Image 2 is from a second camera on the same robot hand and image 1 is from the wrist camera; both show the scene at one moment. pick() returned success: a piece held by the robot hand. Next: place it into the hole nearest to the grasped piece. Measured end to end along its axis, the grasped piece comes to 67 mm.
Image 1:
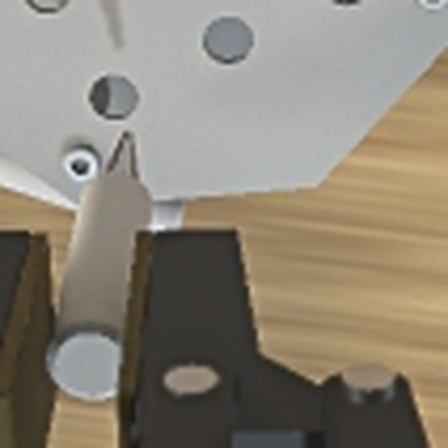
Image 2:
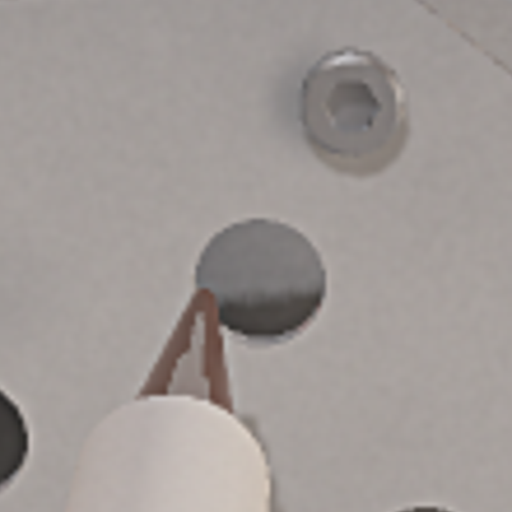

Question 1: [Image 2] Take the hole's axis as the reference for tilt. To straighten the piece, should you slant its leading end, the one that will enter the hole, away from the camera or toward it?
away
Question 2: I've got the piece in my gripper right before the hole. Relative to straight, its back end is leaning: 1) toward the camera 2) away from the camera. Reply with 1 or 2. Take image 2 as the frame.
2
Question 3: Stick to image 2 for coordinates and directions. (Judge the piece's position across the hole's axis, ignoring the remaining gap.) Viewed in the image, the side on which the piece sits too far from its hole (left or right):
Left
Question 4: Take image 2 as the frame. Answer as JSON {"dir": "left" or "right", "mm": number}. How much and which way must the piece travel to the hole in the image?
{"dir": "right", "mm": 2.9}
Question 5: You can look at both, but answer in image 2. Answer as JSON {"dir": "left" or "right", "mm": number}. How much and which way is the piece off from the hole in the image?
{"dir": "left", "mm": 2.9}
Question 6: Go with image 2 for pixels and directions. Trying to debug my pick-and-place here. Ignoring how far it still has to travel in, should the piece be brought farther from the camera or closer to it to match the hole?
Farther
